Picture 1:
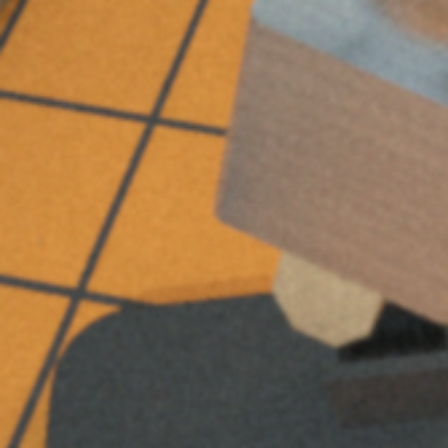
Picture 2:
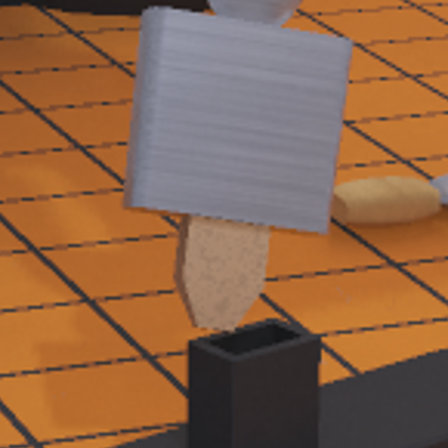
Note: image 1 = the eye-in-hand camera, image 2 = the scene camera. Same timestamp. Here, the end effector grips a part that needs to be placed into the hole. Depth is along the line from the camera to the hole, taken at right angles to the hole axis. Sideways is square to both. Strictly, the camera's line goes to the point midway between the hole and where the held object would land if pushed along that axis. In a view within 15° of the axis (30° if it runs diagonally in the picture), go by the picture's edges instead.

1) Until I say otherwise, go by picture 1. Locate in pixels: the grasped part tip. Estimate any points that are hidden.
(318, 329)
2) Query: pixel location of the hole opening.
(391, 329)
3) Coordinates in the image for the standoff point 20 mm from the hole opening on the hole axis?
(373, 254)
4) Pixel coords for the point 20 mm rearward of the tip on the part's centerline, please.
(356, 211)
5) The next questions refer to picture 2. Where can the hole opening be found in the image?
(254, 339)
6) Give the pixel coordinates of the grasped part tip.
(212, 329)
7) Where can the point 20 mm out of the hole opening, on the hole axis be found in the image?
(256, 202)
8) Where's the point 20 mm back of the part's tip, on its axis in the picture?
(229, 185)
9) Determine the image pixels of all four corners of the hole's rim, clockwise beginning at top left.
(204, 342), (273, 323), (304, 336), (235, 355)
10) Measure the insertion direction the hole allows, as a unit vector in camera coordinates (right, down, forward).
[-0.04, 0.92, 0.38]
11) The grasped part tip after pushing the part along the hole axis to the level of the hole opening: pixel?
(212, 351)
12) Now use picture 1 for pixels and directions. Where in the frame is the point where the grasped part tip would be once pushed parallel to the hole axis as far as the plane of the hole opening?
(323, 340)
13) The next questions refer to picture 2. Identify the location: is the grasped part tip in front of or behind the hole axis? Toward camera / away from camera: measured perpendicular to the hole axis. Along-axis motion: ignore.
In front
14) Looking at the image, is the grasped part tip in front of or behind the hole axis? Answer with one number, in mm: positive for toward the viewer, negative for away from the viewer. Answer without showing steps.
+5.4
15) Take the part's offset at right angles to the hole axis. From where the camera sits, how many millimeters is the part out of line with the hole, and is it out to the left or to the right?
5.8 mm, to the left
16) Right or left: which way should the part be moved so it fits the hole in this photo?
right
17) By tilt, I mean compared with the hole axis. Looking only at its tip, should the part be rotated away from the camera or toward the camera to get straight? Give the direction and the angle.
Away from the camera, 23°
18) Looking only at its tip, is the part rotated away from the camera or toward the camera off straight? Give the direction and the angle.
Toward the camera, 23°
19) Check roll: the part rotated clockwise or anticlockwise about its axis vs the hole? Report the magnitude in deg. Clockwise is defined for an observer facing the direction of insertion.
26° clockwise
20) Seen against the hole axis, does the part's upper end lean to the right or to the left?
Right
